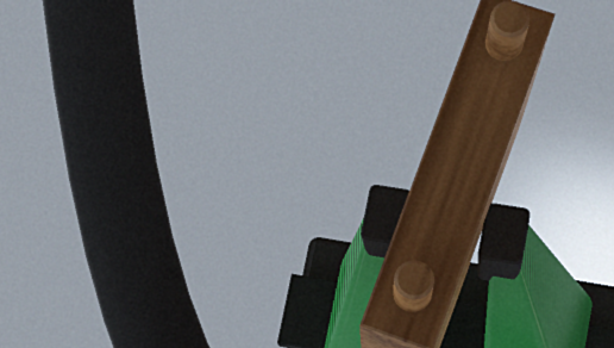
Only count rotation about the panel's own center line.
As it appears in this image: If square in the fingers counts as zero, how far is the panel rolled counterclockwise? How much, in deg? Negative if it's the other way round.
-9.1
